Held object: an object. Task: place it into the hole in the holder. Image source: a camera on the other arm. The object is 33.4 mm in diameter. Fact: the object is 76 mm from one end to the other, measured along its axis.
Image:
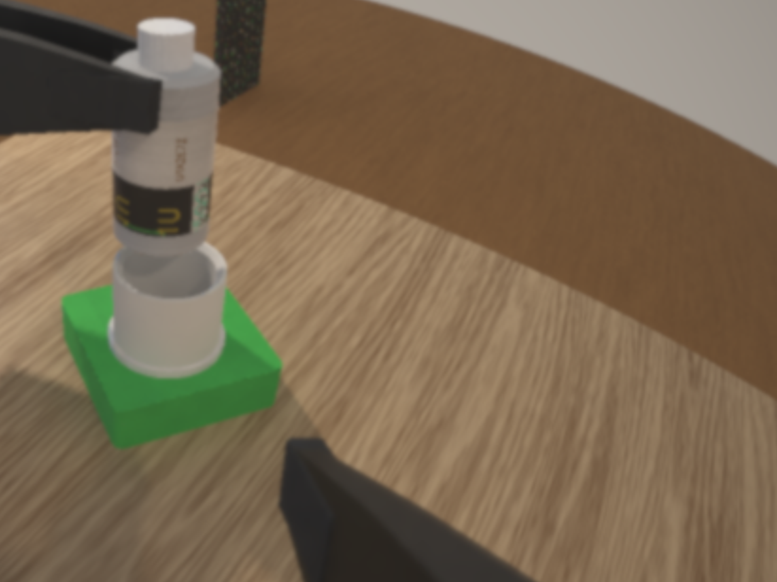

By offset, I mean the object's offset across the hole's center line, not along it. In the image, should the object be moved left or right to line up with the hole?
Right
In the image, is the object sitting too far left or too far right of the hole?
Left
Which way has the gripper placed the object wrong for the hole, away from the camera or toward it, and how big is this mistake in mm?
Away from the camera, 1.8 mm.
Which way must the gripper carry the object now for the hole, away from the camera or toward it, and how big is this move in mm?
Toward the camera, 1.8 mm.
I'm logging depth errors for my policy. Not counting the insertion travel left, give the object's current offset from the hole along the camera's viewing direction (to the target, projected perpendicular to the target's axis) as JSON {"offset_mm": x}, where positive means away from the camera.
{"offset_mm": 1.8}
